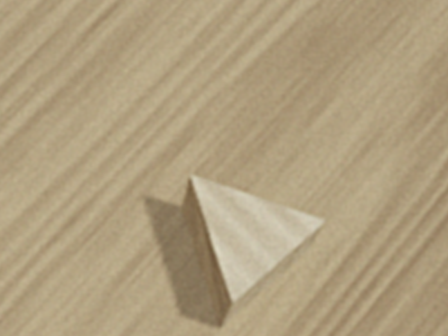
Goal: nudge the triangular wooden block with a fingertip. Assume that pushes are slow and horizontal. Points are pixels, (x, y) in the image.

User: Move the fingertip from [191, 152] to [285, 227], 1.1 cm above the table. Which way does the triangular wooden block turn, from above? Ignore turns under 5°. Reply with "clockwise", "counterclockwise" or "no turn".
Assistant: clockwise
